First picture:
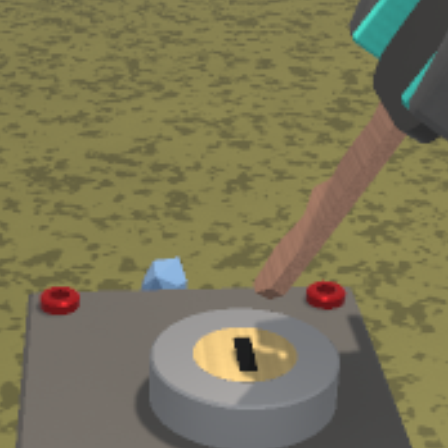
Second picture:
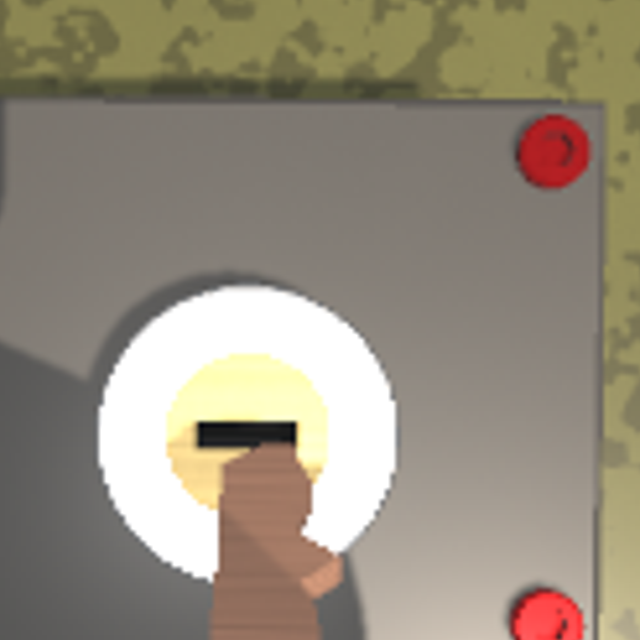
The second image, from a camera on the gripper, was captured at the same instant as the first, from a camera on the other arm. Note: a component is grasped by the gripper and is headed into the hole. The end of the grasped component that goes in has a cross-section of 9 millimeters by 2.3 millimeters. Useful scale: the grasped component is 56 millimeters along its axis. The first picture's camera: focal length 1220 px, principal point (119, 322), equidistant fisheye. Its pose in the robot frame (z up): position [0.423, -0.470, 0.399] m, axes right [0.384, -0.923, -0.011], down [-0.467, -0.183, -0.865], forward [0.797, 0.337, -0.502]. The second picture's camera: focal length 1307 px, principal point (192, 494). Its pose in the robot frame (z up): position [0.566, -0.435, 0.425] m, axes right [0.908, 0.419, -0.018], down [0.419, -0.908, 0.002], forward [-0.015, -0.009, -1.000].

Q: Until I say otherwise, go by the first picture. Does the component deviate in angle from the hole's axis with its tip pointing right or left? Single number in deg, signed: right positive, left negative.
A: -32
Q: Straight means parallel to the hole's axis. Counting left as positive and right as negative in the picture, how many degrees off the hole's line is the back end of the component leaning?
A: -32°
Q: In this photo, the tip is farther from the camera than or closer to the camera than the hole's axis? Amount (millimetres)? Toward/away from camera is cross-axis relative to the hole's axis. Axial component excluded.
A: Farther, 3 mm
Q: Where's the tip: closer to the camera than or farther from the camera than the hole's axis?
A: Farther
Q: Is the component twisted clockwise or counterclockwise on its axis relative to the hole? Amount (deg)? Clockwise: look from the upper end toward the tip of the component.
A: Counterclockwise, 1°
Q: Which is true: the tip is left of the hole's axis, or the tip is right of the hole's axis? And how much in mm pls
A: Right, 2 mm
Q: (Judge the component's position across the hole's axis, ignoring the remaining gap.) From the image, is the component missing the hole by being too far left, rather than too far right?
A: No
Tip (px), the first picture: (261, 291)
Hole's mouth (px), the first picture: (245, 353)
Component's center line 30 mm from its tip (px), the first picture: (386, 124)
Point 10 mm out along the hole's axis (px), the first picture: (248, 292)
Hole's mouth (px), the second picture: (247, 435)
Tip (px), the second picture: (277, 457)
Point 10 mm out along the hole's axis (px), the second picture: (250, 430)
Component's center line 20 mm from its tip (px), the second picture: (278, 602)
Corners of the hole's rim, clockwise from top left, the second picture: (195, 420), (299, 421), (299, 451), (195, 449)
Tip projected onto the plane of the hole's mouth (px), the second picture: (273, 460)
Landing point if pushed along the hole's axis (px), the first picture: (258, 345)
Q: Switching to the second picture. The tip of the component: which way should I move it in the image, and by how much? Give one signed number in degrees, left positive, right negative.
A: 2°
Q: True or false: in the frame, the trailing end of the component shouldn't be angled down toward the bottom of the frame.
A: True
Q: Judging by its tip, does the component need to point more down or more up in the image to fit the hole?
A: down
